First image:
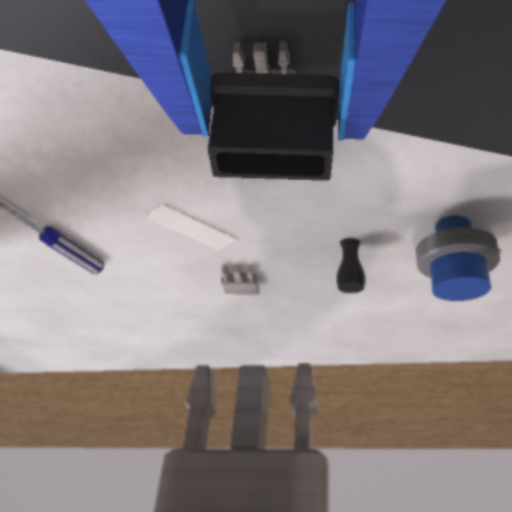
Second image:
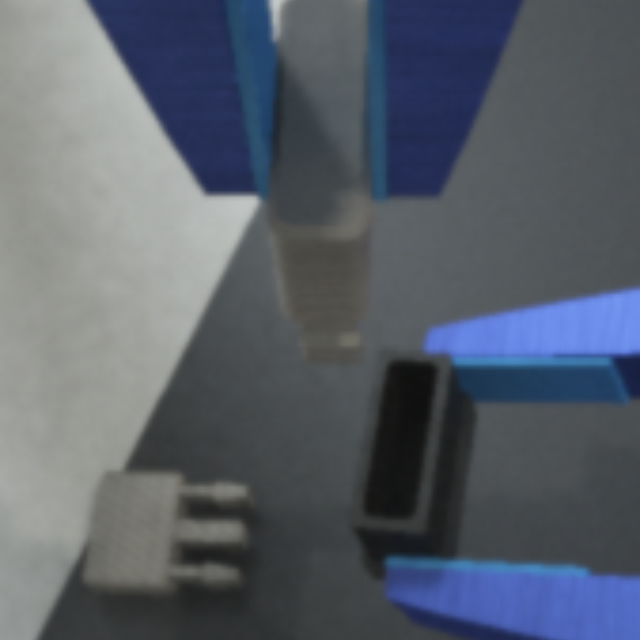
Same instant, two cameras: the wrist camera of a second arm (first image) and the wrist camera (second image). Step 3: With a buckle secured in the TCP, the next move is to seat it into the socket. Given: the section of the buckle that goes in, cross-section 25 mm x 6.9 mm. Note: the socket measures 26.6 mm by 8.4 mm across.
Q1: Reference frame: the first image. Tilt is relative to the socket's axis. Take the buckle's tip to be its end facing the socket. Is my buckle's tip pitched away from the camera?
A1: Yes.

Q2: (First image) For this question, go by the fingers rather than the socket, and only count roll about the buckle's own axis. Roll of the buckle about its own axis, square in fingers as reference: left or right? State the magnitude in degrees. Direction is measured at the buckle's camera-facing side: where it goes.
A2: 0 deg

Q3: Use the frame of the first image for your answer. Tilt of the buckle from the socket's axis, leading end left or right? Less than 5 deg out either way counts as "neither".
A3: neither

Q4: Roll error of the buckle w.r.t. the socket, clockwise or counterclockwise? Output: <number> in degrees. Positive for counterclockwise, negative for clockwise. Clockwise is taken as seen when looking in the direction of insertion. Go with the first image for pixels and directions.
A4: 8

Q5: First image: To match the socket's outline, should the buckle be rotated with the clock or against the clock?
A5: with
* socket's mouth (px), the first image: (270, 164)
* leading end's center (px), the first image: (255, 371)
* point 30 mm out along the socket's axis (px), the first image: (262, 273)
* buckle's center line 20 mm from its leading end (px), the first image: (245, 477)
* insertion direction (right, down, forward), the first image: [0.04, -0.86, 0.51]
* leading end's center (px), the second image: (336, 279)
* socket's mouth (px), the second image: (400, 437)
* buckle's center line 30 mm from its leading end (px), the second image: (325, 142)
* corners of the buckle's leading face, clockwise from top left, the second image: (311, 198), (367, 199), (362, 363), (304, 362)
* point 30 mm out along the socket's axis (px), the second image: (367, 355)
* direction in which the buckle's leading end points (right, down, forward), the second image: [0.04, 0.37, 0.93]
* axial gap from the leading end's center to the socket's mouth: 51.8 mm
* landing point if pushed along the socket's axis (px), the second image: (401, 437)
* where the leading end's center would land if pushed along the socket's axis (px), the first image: (270, 164)

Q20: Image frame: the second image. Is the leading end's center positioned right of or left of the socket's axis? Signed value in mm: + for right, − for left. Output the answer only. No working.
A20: 0.1
